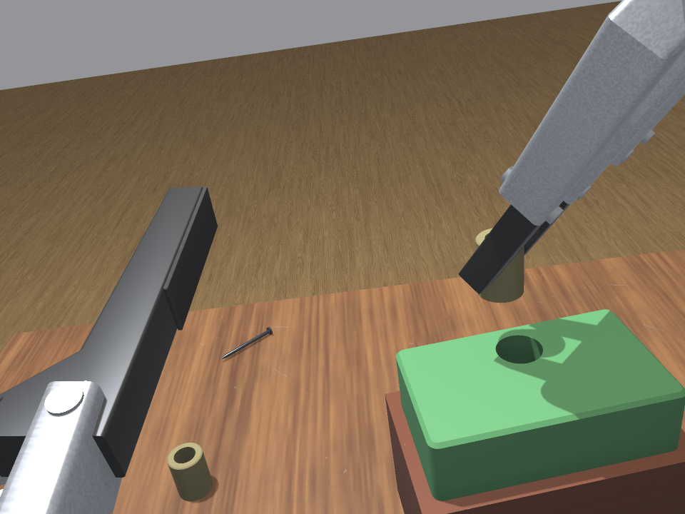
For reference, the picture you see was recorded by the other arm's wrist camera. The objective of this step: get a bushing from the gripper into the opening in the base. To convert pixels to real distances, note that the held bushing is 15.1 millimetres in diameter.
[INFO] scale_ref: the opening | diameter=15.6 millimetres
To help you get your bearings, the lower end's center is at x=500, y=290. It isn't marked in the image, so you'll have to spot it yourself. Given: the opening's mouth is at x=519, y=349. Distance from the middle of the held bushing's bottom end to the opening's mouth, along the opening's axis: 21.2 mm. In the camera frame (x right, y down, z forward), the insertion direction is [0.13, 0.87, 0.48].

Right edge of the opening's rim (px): x=543, y=349
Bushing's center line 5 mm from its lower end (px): x=500, y=277
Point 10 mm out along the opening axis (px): x=519, y=325
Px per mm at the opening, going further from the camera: 1.8
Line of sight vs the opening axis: 52.2°
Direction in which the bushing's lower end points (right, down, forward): [0.12, 0.87, 0.47]
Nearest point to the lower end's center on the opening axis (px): x=519, y=296
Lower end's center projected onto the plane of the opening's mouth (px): x=501, y=341
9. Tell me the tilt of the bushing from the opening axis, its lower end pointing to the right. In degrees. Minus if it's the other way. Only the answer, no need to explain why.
-0.5
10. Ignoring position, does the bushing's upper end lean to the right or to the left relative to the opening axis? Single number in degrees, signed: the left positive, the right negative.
-0.5
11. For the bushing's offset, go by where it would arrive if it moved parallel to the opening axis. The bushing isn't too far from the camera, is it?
Yes, it is.
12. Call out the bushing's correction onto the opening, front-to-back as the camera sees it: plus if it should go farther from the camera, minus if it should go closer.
-3.8 mm
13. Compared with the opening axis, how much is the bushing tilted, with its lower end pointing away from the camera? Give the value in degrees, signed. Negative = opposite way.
-0.8
